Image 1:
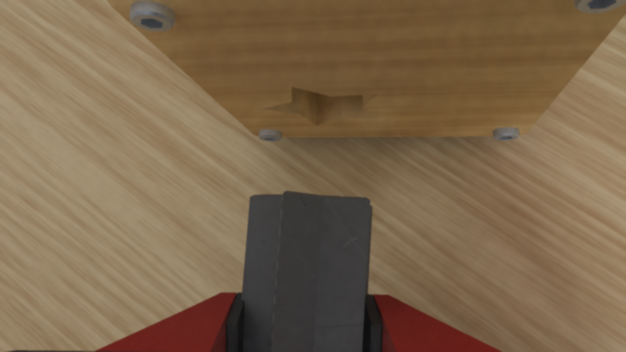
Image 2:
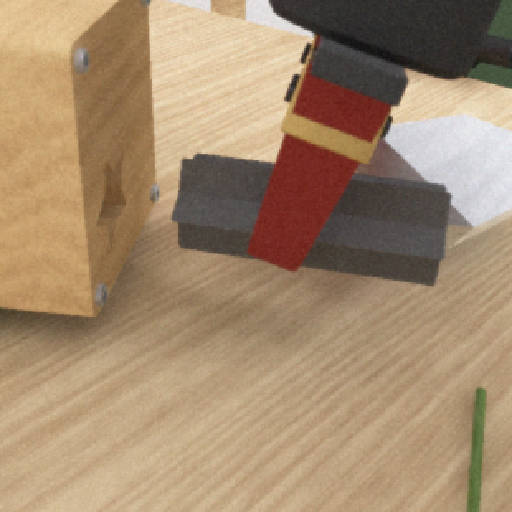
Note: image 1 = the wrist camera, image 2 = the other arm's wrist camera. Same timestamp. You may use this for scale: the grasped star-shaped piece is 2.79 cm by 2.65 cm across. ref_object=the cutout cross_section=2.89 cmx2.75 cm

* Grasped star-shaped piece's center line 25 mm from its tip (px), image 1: [308, 316]
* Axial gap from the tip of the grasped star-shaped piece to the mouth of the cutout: 2.10 cm
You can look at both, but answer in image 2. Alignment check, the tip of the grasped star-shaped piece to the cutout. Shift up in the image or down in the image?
Down
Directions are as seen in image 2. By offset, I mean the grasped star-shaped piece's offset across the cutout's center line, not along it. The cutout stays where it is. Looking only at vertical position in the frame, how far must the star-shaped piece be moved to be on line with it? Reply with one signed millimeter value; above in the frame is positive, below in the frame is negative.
-2.2 mm
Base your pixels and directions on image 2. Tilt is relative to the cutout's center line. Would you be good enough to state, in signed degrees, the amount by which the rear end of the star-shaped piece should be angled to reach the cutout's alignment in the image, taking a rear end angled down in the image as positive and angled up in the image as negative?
-3°
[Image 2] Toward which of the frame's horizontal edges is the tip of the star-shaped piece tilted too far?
Toward the top edge
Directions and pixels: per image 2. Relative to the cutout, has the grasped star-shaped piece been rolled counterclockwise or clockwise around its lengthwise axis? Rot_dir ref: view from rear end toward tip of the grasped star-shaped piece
Clockwise
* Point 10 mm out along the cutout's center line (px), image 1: [323, 151]
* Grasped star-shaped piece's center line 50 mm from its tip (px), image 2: [363, 221]
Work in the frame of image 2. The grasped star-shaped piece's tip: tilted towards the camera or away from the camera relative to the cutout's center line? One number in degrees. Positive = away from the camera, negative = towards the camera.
1
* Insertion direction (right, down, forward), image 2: [-0.98, -0.07, 0.16]
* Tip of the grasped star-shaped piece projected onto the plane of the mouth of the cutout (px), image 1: [320, 104]
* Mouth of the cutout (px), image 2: [112, 198]
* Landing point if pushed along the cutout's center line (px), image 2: [111, 190]
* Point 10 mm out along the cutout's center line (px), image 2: [146, 201]
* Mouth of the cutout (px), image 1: [325, 108]
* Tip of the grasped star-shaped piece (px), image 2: [183, 196]
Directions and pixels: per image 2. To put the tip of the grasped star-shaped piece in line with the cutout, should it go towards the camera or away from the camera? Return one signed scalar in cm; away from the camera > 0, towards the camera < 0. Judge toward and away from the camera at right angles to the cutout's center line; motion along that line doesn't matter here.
0.21
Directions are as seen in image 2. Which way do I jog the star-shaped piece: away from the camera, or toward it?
away
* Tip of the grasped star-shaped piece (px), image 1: [316, 197]
